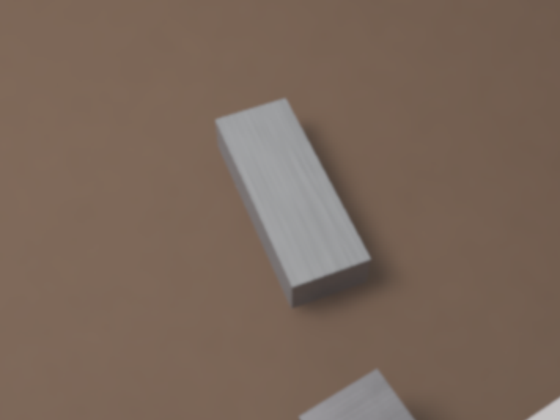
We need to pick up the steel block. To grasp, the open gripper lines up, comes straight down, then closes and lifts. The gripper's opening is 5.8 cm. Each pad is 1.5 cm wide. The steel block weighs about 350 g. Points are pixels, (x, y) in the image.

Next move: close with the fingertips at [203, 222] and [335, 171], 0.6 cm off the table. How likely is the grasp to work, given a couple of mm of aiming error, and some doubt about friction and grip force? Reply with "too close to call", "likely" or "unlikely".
likely
